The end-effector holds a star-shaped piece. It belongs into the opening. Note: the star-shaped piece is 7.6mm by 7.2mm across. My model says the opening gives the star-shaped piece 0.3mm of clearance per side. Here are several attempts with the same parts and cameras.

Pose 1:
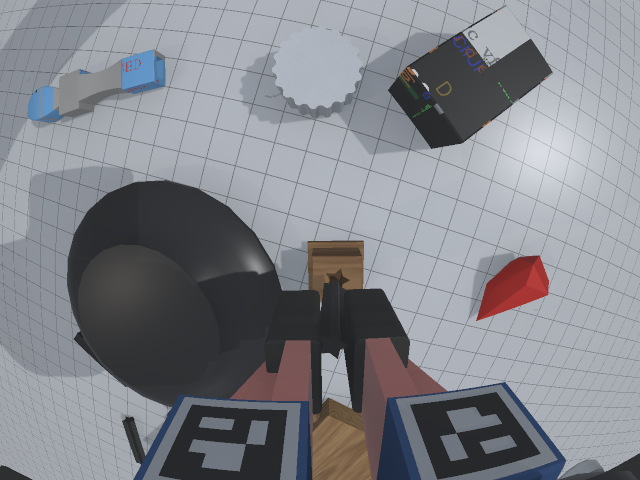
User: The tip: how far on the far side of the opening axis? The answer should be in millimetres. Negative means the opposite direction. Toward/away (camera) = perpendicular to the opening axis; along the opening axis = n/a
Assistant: 1.1
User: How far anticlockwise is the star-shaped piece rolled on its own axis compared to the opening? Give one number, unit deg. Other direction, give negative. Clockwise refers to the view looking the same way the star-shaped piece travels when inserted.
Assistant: 0
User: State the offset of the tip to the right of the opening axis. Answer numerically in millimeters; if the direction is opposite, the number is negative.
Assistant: -1.2

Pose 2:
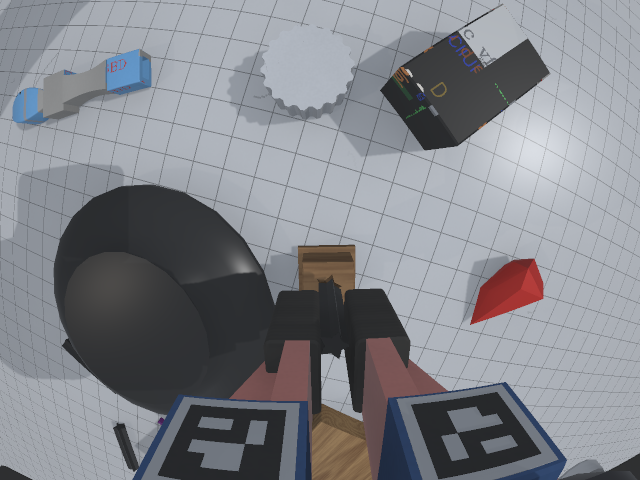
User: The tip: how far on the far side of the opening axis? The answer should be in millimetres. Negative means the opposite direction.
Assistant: 0.0
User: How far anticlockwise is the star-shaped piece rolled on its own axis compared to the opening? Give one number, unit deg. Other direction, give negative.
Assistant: 0
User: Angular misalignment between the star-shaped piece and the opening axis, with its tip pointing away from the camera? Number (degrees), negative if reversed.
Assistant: 0
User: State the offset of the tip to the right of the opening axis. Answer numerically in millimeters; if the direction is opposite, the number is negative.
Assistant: 0.0

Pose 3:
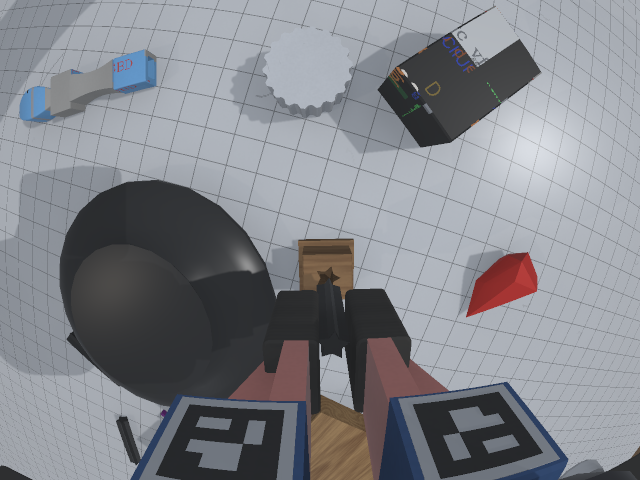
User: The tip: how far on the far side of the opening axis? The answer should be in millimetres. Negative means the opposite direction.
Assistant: 1.3
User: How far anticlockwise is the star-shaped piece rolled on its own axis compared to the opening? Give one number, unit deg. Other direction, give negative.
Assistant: 12
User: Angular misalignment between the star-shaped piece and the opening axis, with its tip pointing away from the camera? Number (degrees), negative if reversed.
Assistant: 0
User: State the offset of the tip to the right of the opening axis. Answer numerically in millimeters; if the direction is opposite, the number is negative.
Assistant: -0.2
